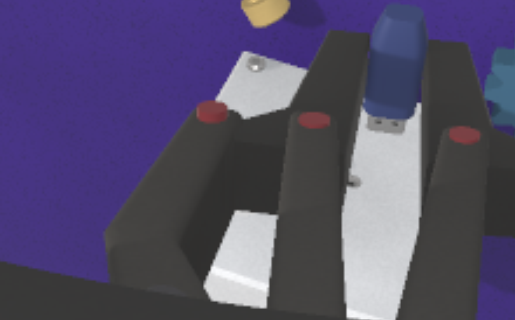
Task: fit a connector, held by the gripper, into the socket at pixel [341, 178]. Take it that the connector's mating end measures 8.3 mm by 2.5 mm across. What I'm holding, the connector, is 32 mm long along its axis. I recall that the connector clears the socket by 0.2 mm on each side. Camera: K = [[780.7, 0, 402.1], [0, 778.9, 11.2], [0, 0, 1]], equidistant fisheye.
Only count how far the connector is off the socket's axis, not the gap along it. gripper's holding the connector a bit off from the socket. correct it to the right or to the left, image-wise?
to the left

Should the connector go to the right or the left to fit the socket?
It should go to the left.

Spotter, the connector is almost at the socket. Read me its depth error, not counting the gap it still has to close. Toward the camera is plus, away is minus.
+4.0 mm

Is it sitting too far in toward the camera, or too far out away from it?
Too far in toward the camera

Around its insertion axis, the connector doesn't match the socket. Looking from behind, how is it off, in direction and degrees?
Counter-clockwise by 8°

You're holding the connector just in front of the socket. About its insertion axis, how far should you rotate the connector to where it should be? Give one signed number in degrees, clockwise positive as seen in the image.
+8°

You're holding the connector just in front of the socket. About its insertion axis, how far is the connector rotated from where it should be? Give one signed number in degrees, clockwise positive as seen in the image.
-8°

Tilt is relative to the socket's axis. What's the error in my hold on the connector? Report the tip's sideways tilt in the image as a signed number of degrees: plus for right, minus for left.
4°

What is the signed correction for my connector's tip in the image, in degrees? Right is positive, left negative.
-4°

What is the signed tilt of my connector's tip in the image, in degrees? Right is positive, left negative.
4°
